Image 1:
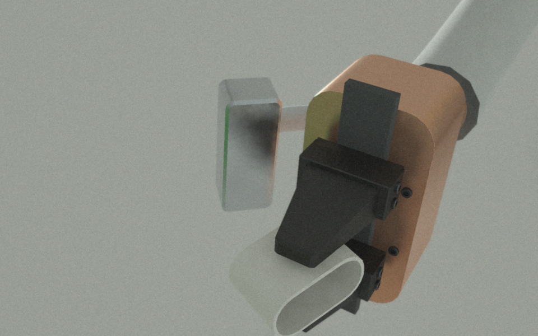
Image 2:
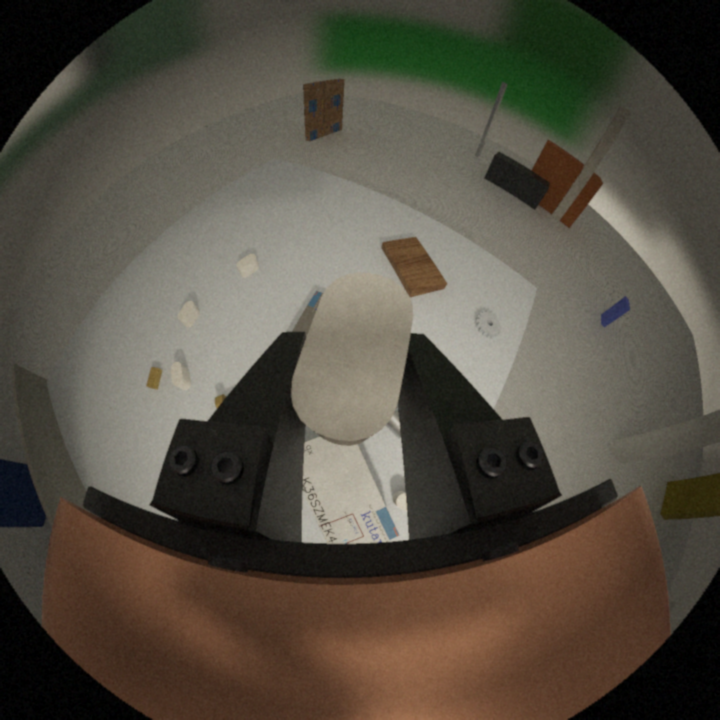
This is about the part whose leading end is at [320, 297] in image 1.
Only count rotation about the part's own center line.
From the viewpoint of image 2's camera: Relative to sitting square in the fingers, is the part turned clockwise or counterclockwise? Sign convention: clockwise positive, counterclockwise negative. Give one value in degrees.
14.4
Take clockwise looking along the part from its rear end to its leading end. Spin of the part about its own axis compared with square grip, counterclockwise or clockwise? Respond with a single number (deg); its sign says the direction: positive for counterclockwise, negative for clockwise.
-14.4
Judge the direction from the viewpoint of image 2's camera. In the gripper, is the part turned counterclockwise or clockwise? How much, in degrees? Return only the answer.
clockwise, 14.4°
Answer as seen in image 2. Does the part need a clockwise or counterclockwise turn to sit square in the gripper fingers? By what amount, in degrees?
counterclockwise, 14.4°
